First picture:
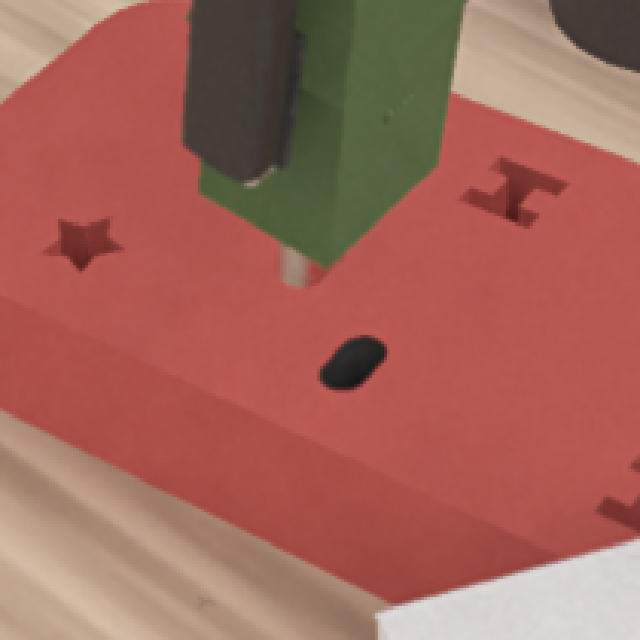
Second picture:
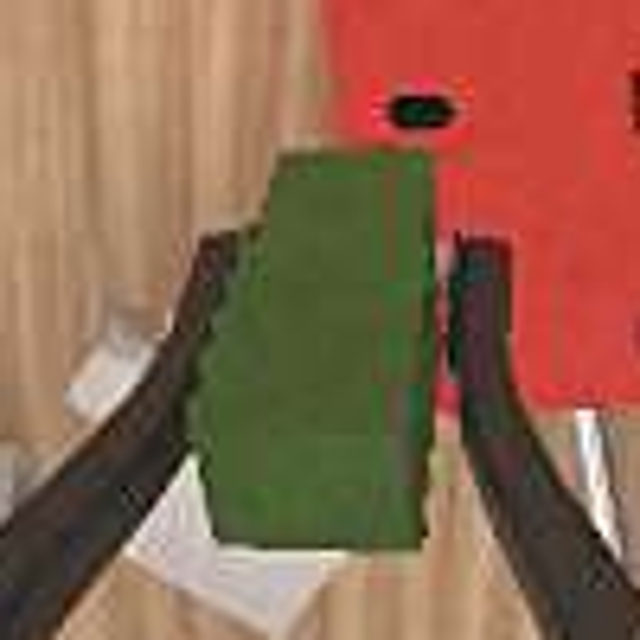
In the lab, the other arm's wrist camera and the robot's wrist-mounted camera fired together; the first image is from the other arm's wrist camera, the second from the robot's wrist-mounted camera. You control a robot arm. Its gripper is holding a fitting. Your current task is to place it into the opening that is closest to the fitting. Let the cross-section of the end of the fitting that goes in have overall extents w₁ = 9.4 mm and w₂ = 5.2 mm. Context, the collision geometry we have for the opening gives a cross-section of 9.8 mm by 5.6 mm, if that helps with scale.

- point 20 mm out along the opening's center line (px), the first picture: [348, 223]
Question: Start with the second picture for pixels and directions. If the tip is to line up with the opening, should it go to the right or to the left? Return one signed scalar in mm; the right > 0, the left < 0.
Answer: 5
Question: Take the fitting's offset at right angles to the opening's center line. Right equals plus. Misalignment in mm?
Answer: -5 mm
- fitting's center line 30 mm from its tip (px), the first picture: [335, 26]
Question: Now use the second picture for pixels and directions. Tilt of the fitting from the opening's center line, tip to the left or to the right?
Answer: left
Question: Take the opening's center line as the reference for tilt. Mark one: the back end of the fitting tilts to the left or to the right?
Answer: right
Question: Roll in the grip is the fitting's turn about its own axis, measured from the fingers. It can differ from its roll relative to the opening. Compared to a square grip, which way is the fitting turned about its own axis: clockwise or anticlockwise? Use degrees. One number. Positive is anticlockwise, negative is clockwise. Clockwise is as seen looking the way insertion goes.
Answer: 1
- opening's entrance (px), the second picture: [419, 112]
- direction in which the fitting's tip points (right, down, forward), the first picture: [-0.08, 0.54, 0.84]
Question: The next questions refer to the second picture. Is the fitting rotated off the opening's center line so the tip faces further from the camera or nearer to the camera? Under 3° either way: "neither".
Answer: nearer
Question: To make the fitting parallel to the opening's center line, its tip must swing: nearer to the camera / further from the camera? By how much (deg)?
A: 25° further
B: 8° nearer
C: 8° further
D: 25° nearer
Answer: C
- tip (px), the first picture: [311, 260]
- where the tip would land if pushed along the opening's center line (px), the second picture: [385, 104]
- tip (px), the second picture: [370, 155]
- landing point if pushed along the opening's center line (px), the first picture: [318, 384]
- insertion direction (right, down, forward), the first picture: [0.03, 0.60, 0.80]
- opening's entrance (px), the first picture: [353, 363]
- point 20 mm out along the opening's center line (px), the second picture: [406, 170]
